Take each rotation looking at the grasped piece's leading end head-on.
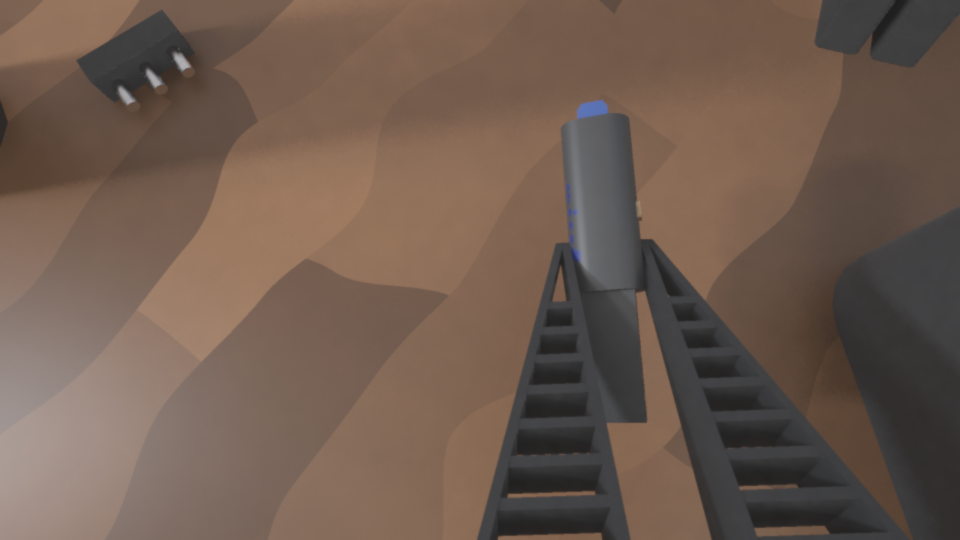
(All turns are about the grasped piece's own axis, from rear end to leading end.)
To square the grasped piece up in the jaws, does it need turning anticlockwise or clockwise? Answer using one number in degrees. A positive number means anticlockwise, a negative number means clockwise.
17
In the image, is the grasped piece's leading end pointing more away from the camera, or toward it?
Away
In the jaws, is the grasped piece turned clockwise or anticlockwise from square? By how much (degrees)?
17° clockwise
